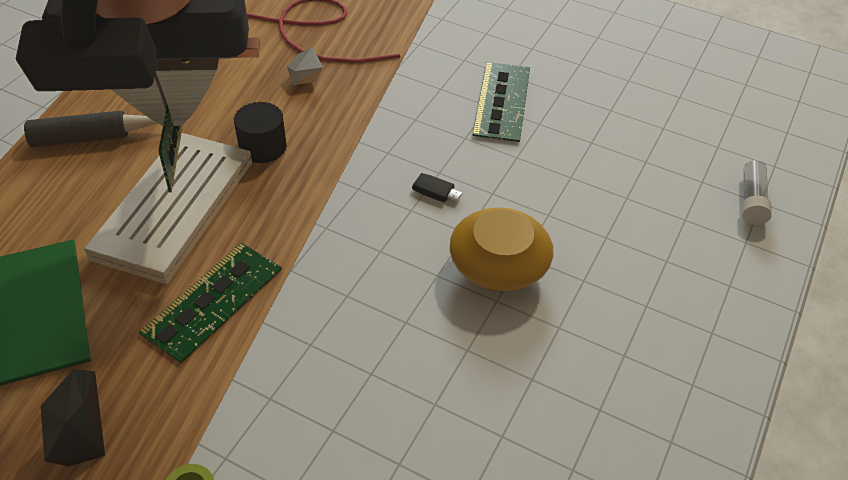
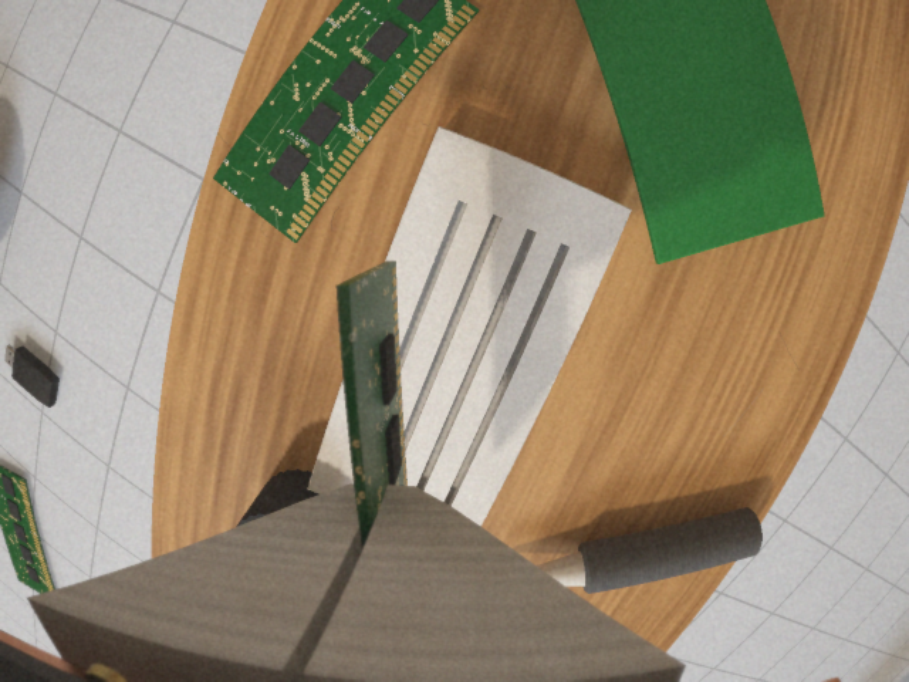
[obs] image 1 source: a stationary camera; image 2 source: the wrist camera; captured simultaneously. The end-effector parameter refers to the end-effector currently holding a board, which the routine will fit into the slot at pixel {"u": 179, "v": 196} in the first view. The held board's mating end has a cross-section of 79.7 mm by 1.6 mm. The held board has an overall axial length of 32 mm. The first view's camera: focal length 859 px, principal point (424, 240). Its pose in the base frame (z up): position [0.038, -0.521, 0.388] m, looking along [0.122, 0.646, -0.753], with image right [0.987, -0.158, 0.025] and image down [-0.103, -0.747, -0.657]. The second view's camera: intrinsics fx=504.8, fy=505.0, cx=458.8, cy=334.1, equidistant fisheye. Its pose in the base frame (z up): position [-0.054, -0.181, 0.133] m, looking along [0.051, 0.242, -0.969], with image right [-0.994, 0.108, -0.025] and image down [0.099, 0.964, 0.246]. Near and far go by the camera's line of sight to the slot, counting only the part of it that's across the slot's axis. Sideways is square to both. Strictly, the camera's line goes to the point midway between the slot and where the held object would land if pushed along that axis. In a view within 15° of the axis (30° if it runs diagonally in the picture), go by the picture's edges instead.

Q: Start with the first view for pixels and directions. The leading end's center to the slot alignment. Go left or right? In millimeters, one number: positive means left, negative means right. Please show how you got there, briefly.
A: Leading end at (178, 142), slot at (179, 196)
Gap along the axis ≈ 34.3 mm
Pushed straight in, it lands at (189, 184)
Its miss has a component of 12.4 px right
Scale that way ≈ 1.7 px/mm
Offset = 12.4 / 1.7 = 7.3 mm
Answer: 7.3

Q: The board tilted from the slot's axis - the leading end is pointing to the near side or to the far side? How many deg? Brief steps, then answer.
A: If it were straight, the board would be seen about 49° from end-on
It's seen about 48° from end-on
Its tail end leans 49 - 48 = 1° to the near side, so its leading end points to the far side
Answer: Far side, 1 deg

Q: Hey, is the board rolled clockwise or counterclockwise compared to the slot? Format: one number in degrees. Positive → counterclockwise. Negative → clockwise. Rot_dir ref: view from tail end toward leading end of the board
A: 23

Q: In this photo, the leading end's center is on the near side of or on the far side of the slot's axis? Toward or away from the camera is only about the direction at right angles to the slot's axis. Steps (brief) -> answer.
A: The first view: leading end at (178, 142), slot at (179, 196)
The second view: leading end at (402, 464), slot at (436, 364)
Let g be the gap along the axis, d the offset away from the first view's camera, and s the offset to the right in the first view
s ≈ 7.3 mm
In the first view it looks 30.1 mm out along the axis: 0.72 g + 0.7 d - 0.01 s = 30.1
In the second view it looks 20.8 mm out along the axis: 0.31 g + 0.82 d + 0.48 s = 20.8
Solving: g = 33.8 mm, d = 8.3 mm
Answer: Far side

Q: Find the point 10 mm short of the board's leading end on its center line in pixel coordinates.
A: (175, 130)

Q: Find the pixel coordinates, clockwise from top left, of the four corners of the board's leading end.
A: (184, 99), (187, 99), (172, 190), (169, 190)

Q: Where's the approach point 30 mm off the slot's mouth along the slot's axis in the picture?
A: (169, 160)

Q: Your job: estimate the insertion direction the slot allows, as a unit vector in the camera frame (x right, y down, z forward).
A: [-0.02, 0.66, 0.75]

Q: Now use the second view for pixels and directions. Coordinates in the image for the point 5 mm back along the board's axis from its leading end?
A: (398, 476)

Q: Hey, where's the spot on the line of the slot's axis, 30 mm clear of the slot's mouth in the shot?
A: (426, 410)

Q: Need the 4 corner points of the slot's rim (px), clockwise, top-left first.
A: (491, 217), (500, 221), (390, 487), (382, 484)

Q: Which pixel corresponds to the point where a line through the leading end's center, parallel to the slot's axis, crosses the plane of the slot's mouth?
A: (419, 400)
